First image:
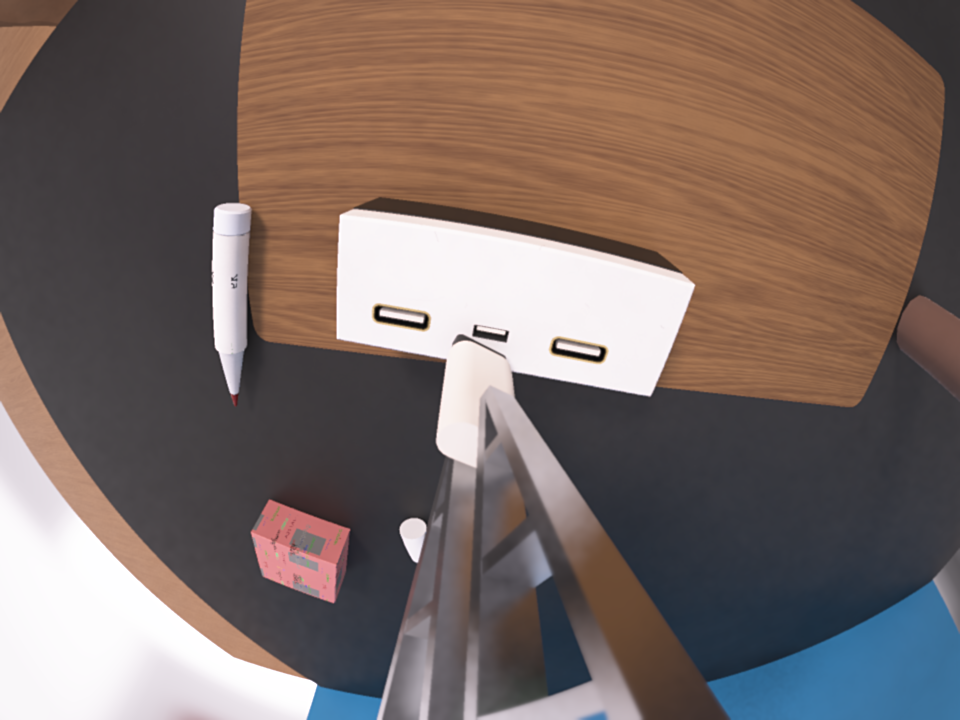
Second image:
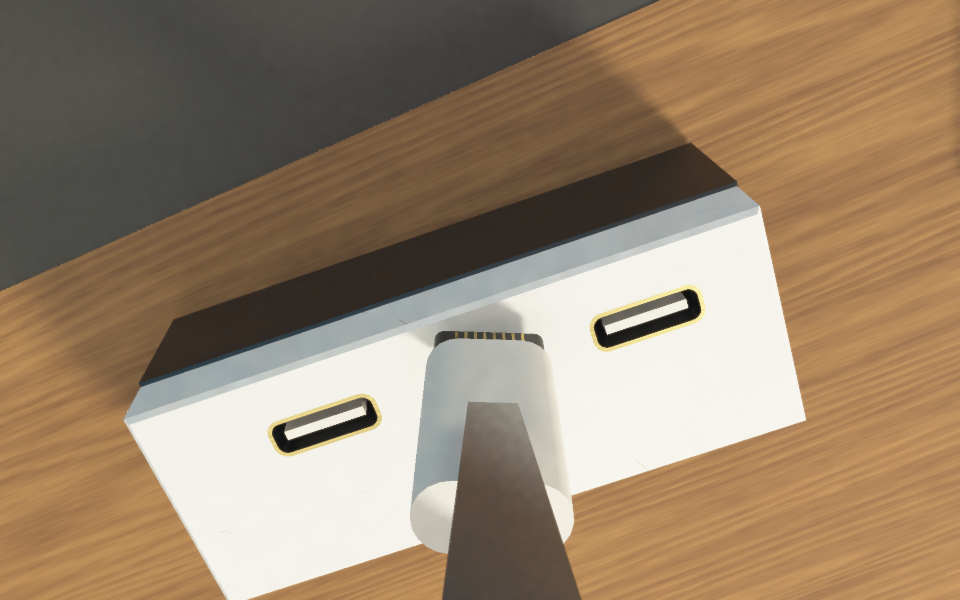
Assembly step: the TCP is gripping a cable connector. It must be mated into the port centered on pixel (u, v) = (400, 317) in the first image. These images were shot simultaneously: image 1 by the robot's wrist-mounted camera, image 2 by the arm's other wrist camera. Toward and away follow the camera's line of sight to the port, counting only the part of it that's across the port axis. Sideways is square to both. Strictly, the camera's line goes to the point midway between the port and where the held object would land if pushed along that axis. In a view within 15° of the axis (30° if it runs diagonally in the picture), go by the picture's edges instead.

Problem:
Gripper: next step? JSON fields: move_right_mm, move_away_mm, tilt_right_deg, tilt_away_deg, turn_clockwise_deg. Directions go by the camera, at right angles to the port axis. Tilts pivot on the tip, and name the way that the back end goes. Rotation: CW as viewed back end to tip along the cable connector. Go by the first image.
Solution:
{"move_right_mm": -29.4, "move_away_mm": 0.1, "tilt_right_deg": -4, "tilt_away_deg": 1, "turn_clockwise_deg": -20}
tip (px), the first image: (479, 351)
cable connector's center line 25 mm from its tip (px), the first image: (479, 393)
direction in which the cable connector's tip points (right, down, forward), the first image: [0.00, -0.50, 0.86]
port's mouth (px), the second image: (647, 318)
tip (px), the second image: (488, 346)
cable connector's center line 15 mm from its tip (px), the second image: (489, 389)
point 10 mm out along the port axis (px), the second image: (661, 342)
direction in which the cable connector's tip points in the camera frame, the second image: [0.00, -0.42, 0.91]
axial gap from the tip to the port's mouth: 0.3 cm
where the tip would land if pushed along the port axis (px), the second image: (487, 340)
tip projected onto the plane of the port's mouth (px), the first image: (480, 347)
